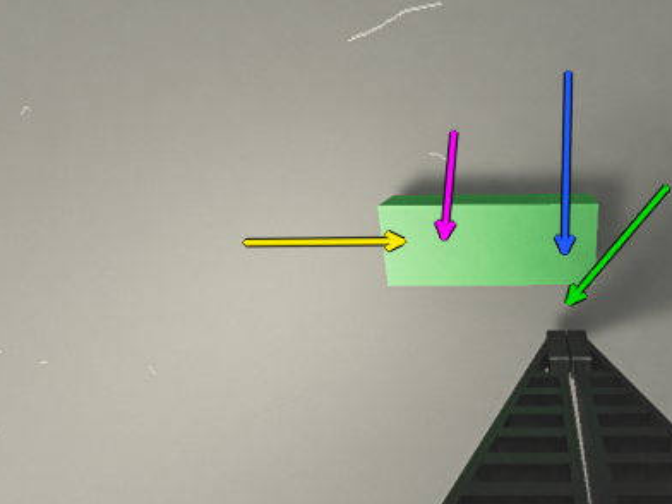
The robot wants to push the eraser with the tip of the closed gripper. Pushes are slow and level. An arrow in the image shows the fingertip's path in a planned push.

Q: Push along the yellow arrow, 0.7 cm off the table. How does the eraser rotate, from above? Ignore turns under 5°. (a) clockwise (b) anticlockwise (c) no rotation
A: c
